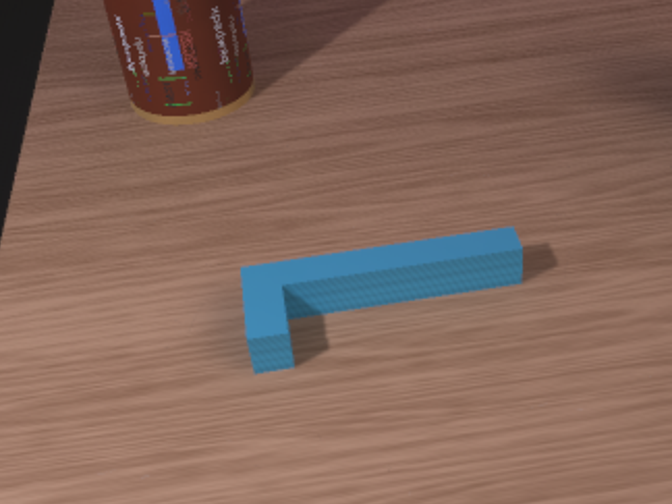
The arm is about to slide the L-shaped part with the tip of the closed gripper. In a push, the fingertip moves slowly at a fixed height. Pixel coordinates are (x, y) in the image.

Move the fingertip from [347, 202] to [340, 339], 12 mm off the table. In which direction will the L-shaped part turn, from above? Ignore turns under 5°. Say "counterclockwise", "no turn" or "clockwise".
counterclockwise
